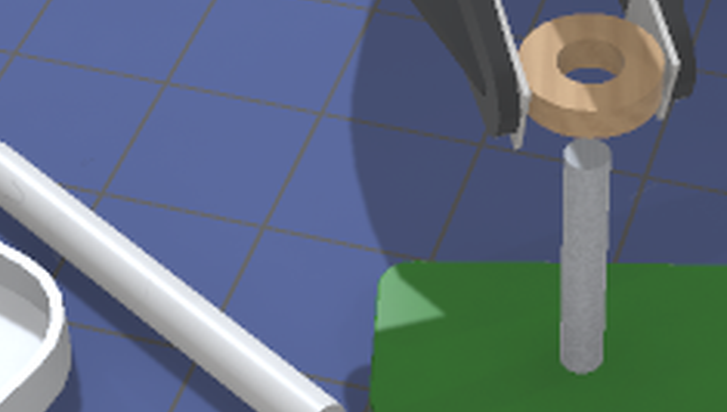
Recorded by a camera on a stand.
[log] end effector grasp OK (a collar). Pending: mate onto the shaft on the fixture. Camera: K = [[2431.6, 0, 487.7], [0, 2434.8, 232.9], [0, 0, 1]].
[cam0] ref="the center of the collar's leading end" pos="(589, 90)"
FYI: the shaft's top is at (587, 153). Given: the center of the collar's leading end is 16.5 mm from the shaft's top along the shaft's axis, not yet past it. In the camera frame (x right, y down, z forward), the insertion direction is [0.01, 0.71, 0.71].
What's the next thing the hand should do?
It's lined up and straight, so slide it straight on.
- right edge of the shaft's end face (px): (610, 154)
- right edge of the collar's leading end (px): (662, 92)
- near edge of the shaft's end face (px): (587, 169)
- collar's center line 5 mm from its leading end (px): (590, 69)
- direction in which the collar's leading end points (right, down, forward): [0.01, 0.70, 0.71]
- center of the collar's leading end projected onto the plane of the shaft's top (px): (587, 155)
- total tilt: 0°
